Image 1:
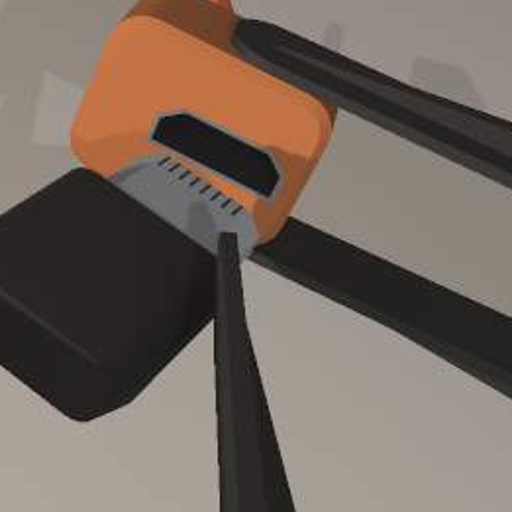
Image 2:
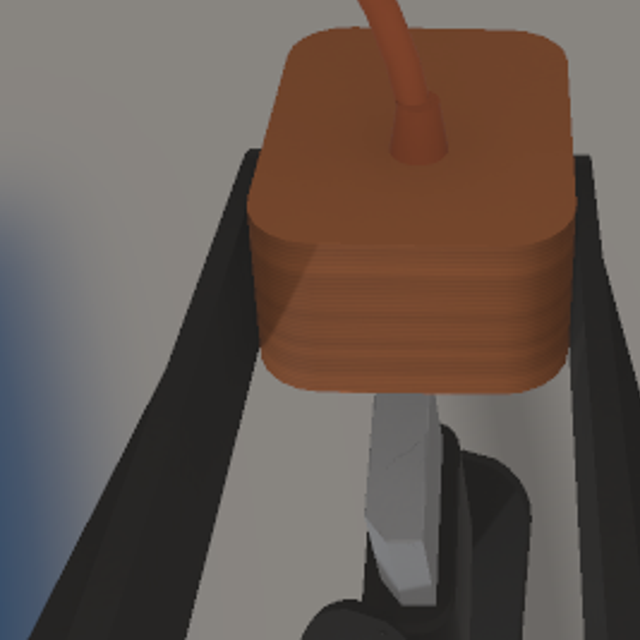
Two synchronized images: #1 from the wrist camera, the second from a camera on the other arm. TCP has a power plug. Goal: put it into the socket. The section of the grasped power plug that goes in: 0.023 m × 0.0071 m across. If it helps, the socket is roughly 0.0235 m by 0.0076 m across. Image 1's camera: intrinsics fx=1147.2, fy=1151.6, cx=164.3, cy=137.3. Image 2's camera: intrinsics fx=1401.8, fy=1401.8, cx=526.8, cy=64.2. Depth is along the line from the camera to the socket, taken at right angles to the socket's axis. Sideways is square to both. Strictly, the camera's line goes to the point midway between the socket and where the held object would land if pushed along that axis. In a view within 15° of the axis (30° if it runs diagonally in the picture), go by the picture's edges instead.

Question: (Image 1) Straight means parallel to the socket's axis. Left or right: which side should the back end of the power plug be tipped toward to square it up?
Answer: Right
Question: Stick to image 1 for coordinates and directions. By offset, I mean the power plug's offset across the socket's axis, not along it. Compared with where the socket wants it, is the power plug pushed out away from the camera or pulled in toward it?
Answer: Pulled in
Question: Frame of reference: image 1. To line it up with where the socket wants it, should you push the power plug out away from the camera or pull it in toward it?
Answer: Push out
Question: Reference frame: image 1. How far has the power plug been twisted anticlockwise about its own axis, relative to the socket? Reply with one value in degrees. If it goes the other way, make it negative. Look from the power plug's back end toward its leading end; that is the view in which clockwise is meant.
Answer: 0
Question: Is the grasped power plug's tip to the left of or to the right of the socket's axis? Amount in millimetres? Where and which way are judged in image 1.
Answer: 0.3 mm right
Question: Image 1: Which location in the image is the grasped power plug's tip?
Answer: (198, 197)
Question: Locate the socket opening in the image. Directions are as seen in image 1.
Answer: (218, 151)
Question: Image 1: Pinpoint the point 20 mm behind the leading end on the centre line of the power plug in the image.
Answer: (133, 249)
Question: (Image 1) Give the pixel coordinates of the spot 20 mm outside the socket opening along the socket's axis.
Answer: (193, 201)
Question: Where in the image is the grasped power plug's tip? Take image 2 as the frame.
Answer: (398, 452)
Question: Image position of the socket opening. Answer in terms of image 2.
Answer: (421, 301)
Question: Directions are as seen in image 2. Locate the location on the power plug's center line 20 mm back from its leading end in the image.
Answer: (414, 528)
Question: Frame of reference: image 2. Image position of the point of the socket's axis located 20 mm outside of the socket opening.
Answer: (423, 429)
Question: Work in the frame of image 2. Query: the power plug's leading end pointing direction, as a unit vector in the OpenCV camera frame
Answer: [-0.04, -0.70, -0.71]
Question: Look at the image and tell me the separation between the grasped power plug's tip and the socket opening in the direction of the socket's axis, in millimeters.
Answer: 23.7
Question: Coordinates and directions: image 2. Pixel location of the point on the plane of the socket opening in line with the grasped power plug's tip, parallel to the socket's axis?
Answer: (393, 302)
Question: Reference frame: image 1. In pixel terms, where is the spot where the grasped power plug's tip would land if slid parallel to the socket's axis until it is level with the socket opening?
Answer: (227, 137)
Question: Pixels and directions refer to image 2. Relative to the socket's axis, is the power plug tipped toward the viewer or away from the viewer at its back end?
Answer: Away
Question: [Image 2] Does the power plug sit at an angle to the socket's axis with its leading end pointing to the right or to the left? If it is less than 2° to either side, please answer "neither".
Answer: Left
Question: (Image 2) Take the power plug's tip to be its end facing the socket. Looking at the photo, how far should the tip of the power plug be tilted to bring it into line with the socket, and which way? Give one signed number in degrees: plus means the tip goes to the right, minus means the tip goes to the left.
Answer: 5°
